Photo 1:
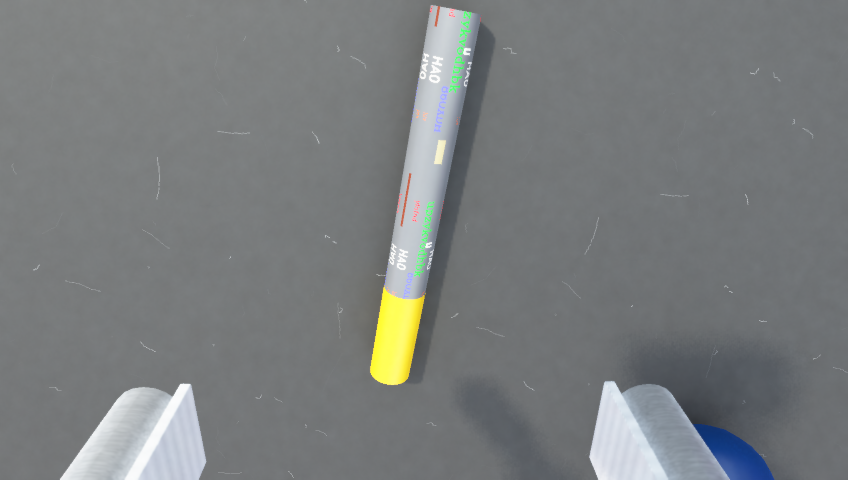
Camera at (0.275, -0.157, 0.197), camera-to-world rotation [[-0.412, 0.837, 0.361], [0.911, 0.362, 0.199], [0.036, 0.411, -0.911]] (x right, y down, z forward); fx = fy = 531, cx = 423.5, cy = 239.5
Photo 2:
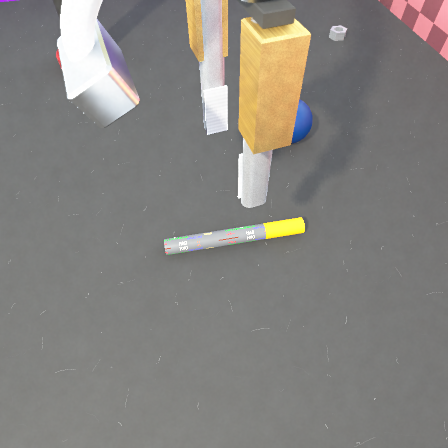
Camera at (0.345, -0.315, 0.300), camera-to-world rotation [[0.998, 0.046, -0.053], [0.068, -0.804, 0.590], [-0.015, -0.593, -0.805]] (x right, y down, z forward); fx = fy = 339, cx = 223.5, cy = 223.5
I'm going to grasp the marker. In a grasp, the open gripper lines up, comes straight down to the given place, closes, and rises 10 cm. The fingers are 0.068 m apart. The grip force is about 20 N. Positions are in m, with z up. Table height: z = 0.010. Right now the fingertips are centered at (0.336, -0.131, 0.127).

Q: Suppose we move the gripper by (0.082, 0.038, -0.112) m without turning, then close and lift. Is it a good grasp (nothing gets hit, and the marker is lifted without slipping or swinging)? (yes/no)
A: no
